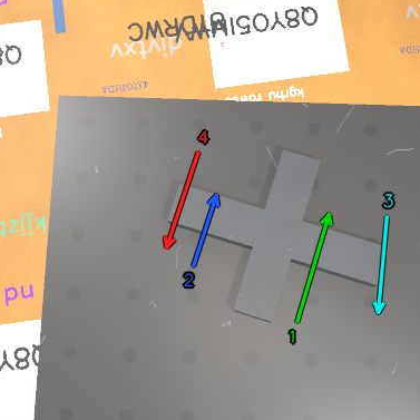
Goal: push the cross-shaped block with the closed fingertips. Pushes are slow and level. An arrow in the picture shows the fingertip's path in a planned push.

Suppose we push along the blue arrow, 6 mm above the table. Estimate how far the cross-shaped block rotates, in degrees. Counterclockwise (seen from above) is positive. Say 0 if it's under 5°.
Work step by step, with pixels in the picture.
The push goes from (193, 265) to (216, 195).
In the picture, it goes mostly up.
The center of mass is at (277, 235).
The push's line passes left of the center of mass.
Pushing up, left of the center of mass, turns it clockwise.
Answer: -25
